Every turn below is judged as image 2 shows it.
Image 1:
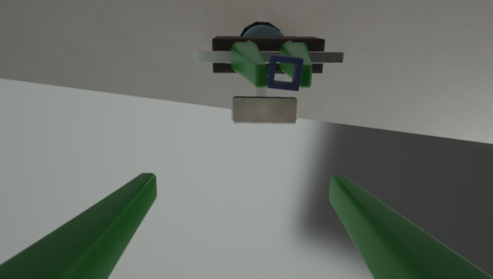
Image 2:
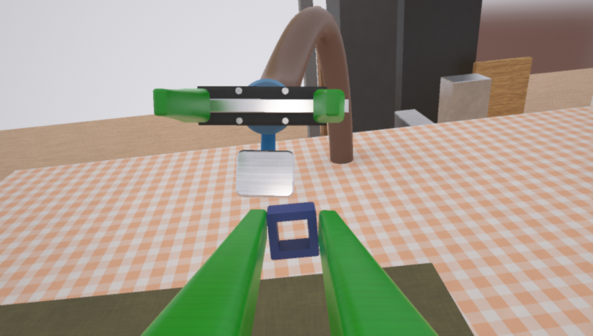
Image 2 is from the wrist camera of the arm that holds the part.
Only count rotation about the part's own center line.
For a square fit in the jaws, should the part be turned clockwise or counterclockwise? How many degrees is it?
Clockwise, 5.8°
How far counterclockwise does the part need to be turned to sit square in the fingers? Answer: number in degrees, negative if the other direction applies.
-5.8
